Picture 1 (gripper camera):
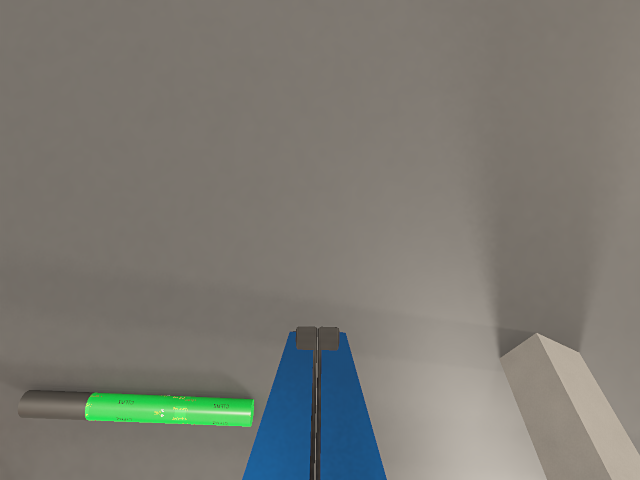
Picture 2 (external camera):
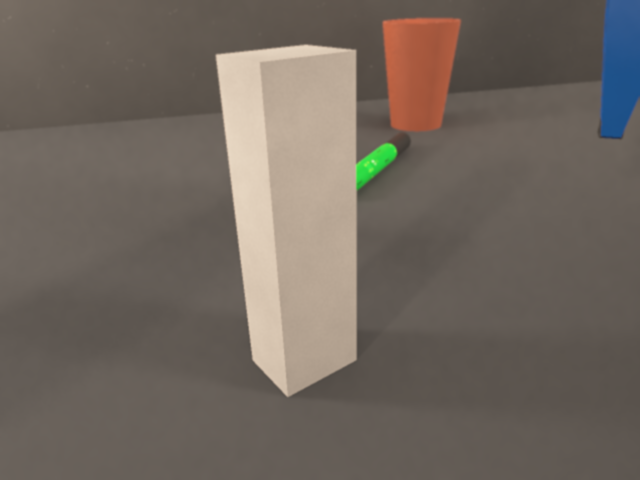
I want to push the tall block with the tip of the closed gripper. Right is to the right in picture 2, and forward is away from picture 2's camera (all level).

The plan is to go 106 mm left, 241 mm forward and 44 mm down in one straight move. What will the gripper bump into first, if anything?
Nothing
